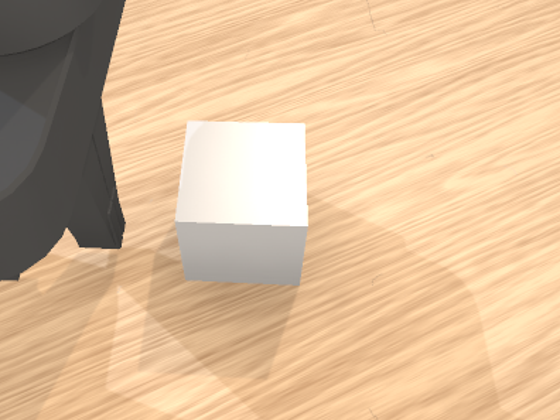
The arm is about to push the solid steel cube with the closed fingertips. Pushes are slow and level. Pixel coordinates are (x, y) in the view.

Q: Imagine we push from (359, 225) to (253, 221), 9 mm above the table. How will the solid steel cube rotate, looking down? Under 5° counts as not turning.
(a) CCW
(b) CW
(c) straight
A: c
